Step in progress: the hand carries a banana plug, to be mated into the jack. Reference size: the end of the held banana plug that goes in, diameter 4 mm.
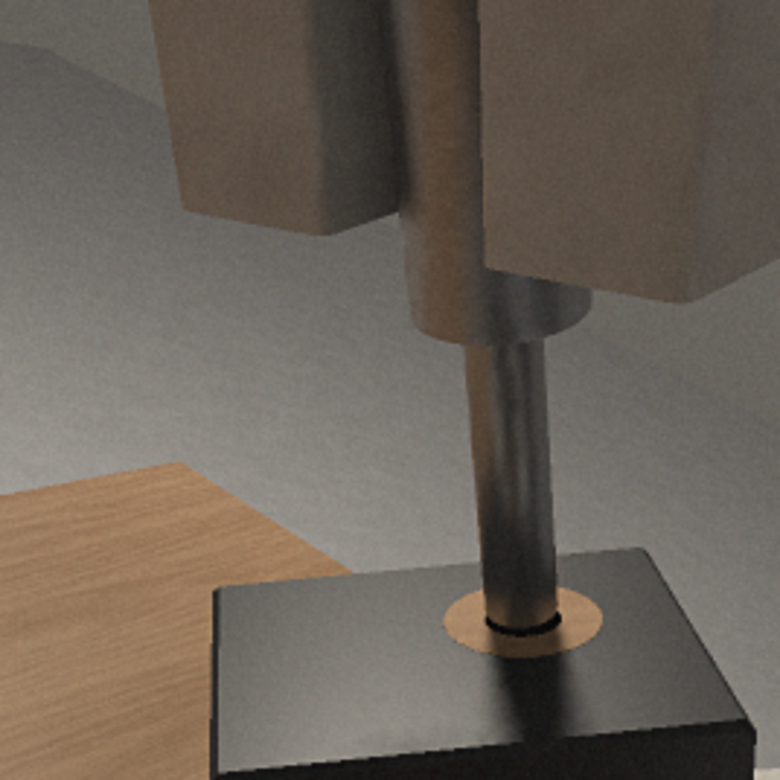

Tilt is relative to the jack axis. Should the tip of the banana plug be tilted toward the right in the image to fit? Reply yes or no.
no

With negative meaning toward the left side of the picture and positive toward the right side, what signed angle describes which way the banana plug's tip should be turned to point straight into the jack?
-2.4°

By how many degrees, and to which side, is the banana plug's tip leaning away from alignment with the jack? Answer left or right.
2.4 degrees, right

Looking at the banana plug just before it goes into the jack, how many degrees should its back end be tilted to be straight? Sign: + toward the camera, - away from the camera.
-7.0°

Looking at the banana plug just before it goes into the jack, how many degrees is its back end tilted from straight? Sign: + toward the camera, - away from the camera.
+7.0°

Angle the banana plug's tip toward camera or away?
toward
